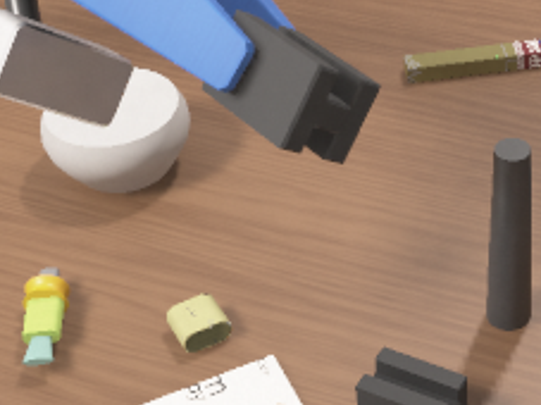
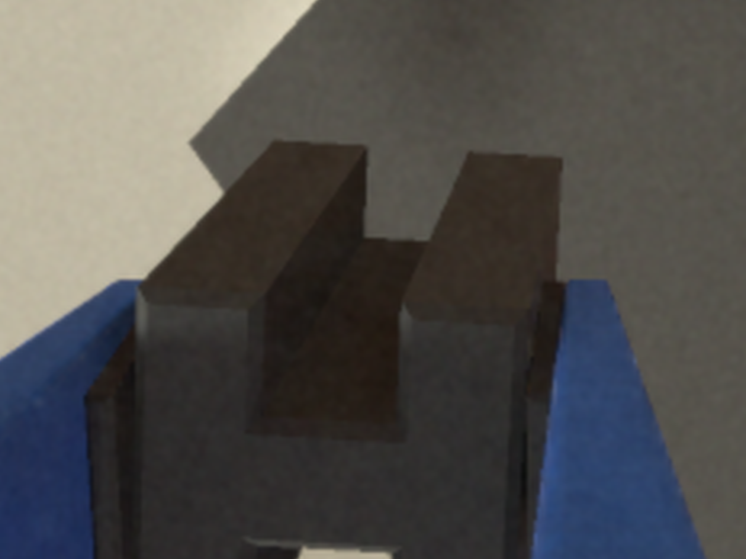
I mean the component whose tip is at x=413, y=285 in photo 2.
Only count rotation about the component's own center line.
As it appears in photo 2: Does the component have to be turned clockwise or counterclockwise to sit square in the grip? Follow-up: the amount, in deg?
3° counterclockwise
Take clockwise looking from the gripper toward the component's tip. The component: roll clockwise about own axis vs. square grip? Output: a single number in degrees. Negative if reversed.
3
